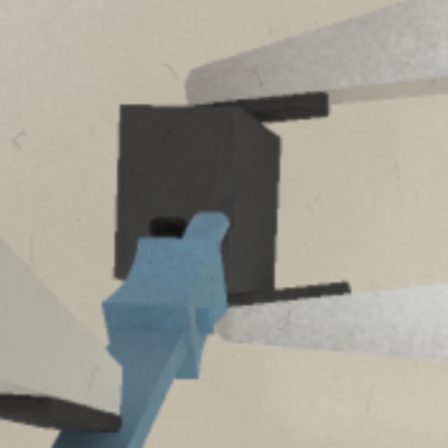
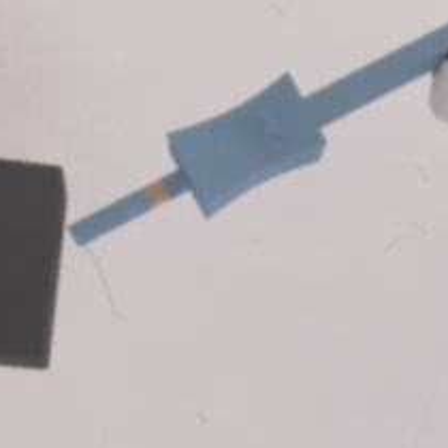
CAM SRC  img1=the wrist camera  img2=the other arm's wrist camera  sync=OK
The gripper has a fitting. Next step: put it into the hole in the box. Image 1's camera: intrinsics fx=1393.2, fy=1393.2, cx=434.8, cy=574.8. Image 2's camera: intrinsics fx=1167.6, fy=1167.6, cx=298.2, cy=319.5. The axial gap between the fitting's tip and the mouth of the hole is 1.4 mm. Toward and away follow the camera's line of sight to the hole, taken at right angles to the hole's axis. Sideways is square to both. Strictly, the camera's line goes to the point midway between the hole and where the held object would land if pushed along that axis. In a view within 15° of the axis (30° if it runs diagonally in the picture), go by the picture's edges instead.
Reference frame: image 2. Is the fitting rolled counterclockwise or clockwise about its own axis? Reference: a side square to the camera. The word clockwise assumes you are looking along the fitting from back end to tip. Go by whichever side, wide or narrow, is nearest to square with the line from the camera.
clockwise
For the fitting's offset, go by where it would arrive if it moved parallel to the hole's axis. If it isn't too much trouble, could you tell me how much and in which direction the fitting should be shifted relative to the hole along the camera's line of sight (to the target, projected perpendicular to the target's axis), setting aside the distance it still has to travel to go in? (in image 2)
5 mm away from the camera
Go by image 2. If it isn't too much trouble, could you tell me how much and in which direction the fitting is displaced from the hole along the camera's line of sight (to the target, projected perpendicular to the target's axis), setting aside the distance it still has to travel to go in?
5 mm toward the camera
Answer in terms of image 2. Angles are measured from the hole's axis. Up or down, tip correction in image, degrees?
Up 34.0°
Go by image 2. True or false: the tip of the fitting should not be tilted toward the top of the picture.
False
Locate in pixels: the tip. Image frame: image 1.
[211, 219]
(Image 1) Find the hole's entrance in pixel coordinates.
[168, 228]
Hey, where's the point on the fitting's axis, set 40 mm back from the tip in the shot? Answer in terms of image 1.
[106, 429]
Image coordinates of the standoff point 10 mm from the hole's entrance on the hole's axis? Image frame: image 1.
[132, 213]
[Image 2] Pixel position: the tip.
[72, 237]
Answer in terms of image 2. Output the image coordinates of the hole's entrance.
[60, 237]
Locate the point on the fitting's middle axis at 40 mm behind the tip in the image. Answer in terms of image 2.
[431, 51]
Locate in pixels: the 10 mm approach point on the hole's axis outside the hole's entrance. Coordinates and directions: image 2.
[160, 248]
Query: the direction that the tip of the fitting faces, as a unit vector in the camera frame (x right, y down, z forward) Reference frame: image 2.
[-0.87, 0.47, -0.12]
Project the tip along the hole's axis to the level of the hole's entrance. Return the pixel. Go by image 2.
[57, 235]
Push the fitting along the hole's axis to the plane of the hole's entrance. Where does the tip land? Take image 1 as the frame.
[216, 221]
